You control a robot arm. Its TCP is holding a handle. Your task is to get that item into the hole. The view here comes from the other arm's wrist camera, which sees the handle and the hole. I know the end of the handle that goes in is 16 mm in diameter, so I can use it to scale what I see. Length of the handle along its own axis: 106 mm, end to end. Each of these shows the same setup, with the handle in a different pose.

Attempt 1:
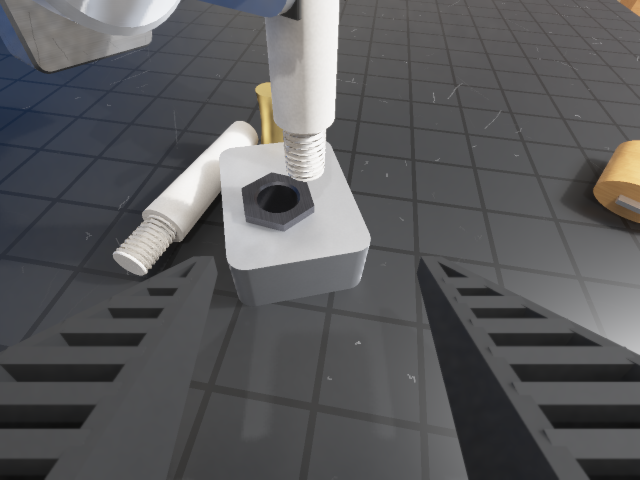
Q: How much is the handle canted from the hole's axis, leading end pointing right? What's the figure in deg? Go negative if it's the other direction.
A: +1.6
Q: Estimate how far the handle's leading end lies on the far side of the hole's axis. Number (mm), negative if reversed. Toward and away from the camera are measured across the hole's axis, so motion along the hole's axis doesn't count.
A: +2.8
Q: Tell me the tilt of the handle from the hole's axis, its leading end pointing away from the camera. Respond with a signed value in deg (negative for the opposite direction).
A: +1.6
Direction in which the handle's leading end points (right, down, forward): [-0.01, 0.61, 0.79]

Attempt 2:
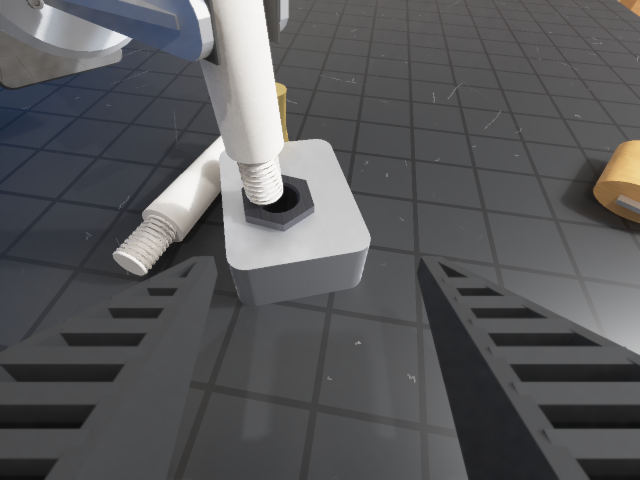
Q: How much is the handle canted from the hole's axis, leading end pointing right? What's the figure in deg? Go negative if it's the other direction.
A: +4.0
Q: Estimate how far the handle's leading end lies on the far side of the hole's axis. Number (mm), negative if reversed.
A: +1.0
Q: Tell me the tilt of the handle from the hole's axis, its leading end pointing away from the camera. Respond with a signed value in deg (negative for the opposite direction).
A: +1.1
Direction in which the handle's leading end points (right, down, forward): [0.03, 0.61, 0.79]

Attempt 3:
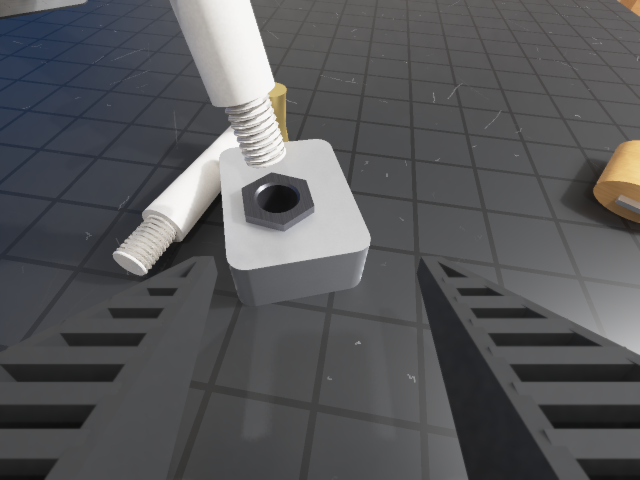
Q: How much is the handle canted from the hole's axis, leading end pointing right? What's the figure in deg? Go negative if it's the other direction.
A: +13.1
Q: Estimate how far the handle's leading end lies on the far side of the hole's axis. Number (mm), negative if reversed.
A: -1.5
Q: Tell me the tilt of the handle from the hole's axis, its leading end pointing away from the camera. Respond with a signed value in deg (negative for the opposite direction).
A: -10.0
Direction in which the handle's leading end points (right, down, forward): [0.21, 0.72, 0.66]

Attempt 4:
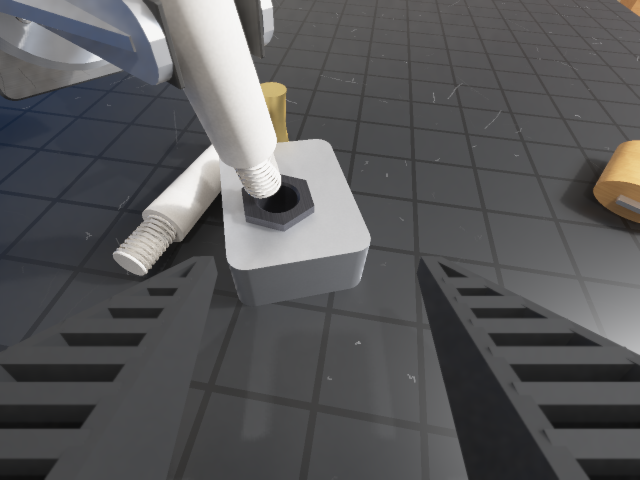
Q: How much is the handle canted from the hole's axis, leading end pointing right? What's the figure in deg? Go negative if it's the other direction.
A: +9.5
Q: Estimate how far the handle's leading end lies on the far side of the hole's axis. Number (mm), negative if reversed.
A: +2.7
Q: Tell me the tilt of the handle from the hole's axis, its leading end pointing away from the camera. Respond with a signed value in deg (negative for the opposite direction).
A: +13.0
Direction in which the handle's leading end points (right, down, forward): [0.09, 0.42, 0.90]

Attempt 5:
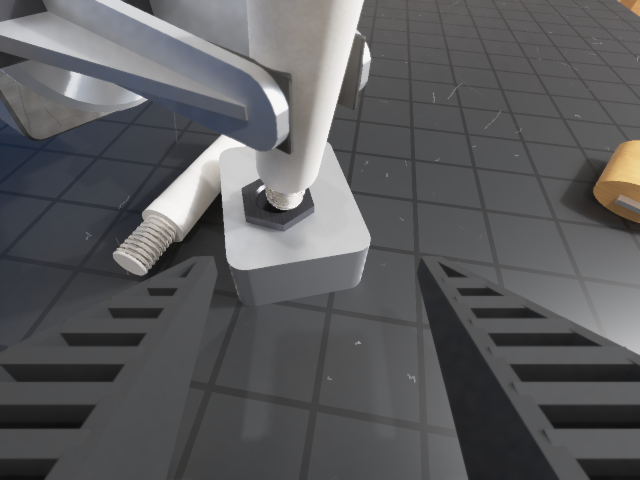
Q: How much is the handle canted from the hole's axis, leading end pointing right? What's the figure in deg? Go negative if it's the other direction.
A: -3.2
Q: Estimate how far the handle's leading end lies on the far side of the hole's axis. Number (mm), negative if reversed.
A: -3.5
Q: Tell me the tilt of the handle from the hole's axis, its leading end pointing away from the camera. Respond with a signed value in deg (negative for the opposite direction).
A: +24.6
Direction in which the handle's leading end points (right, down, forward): [-0.14, 0.26, 0.96]

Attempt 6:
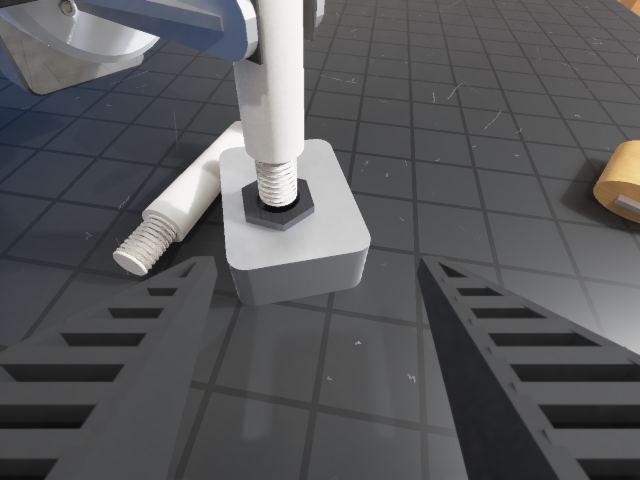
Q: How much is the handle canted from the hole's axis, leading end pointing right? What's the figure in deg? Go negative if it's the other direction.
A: 0.0
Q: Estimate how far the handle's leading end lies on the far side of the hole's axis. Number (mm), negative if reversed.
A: -1.6
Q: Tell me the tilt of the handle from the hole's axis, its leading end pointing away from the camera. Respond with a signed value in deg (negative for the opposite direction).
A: 0.0
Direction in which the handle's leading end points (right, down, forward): [-0.04, 0.63, 0.77]

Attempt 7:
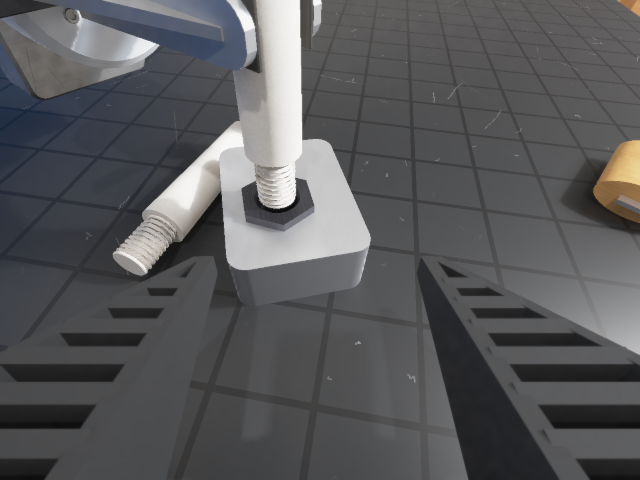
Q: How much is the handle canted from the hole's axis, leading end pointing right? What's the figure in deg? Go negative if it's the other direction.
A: 0.0
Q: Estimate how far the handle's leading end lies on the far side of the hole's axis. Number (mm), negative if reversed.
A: 0.0
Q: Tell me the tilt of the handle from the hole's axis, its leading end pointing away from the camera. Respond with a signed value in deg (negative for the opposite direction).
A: 0.0
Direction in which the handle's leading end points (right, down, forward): [-0.04, 0.63, 0.77]

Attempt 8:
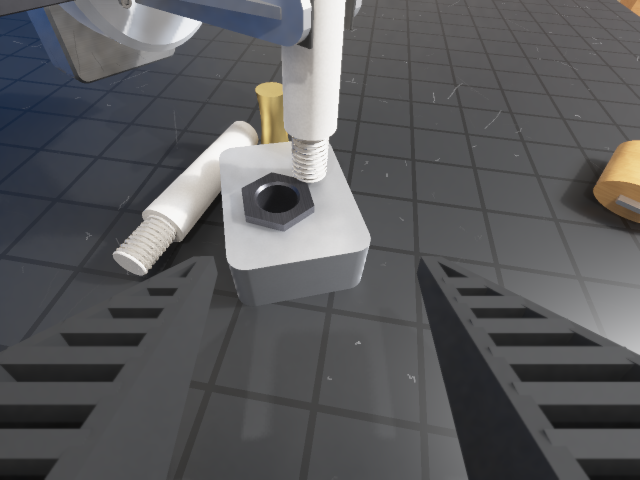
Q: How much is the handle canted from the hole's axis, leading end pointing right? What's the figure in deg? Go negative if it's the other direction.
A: +0.2
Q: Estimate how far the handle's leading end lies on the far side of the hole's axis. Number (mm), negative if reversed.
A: +15.8
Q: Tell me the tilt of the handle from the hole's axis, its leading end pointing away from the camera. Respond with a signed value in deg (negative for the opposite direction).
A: -0.4
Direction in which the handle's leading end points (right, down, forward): [-0.03, 0.64, 0.77]
